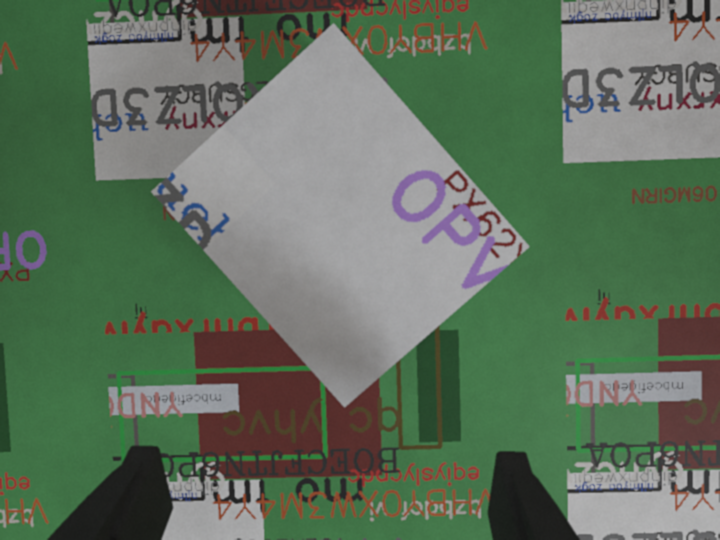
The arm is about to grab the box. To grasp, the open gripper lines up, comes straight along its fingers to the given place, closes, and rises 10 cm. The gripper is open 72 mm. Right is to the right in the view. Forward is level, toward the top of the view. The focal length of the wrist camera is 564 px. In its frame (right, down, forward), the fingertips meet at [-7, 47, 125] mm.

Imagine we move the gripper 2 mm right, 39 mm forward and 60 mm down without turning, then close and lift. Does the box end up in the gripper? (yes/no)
no
